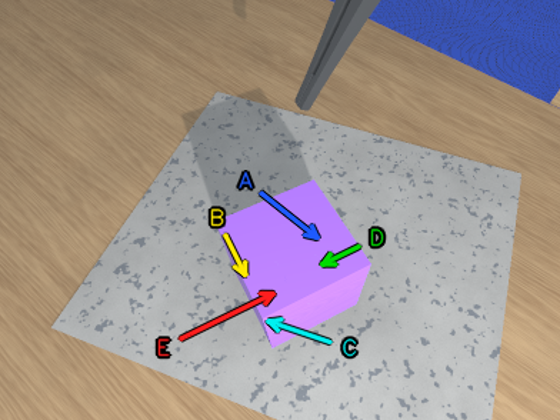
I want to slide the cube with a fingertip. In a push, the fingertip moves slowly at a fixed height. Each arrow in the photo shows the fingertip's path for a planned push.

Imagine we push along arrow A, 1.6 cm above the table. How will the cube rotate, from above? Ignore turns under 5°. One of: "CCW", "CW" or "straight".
CW
